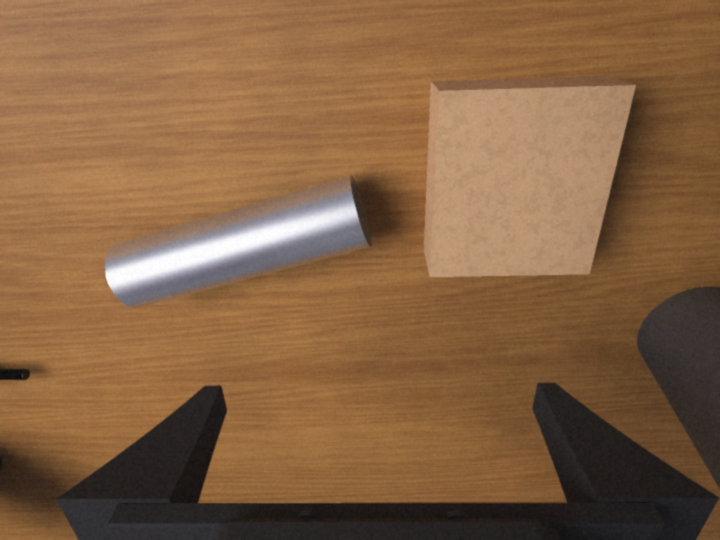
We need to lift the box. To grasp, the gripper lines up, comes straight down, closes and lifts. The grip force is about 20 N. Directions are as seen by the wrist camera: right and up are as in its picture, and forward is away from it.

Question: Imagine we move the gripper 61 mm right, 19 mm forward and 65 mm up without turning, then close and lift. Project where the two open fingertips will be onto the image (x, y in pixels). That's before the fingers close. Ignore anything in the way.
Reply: [402, 210] and [681, 205]

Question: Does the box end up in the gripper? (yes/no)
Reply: no
